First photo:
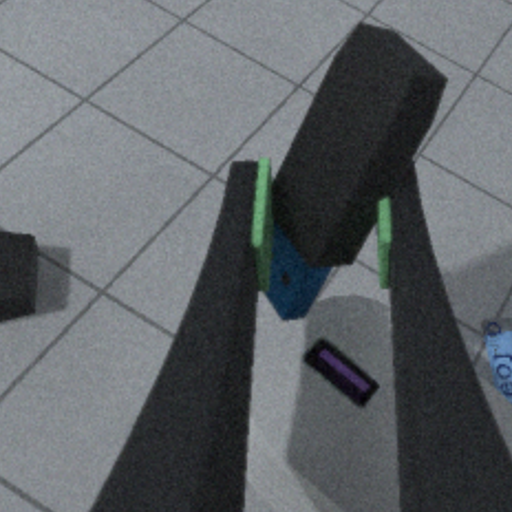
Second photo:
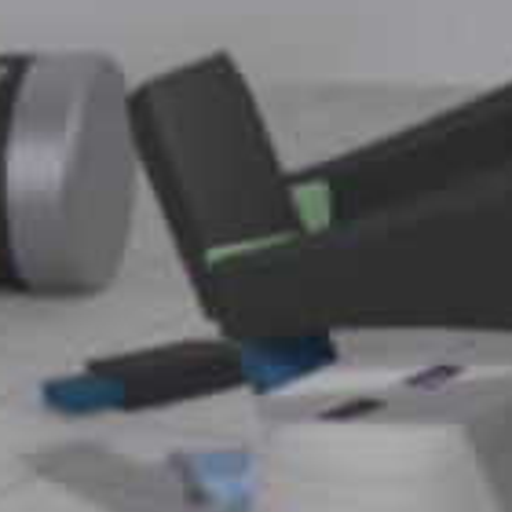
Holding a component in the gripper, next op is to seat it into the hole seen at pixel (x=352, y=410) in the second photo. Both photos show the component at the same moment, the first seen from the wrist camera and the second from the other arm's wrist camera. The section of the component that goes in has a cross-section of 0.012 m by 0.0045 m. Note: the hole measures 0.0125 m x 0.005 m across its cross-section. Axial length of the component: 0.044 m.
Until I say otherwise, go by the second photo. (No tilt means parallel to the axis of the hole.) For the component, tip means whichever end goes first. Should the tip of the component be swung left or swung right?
It should be swung left.
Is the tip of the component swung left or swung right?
It's swung right.
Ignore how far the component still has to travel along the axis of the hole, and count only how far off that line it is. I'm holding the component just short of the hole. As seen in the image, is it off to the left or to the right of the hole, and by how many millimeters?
To the left, 8 mm
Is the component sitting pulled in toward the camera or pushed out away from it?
Pulled in toward the camera, 13 mm.
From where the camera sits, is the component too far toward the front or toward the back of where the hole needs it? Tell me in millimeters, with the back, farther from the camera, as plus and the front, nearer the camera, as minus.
-13 mm
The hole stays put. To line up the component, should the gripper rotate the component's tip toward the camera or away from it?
Rotate the tip 15° away from the camera.
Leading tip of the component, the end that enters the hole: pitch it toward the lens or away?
Away
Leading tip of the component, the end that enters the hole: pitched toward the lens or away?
Toward the lens
